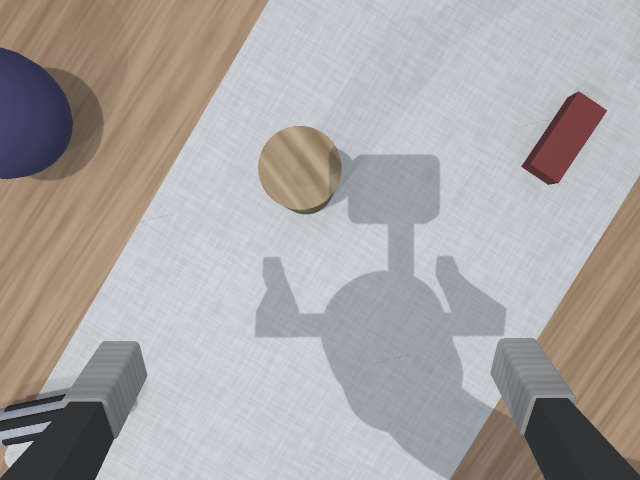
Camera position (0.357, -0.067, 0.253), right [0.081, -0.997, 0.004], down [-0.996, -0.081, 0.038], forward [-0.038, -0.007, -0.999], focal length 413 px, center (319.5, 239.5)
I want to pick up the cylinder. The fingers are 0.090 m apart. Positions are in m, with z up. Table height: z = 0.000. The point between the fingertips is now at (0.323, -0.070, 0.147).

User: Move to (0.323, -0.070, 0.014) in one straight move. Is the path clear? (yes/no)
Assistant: yes
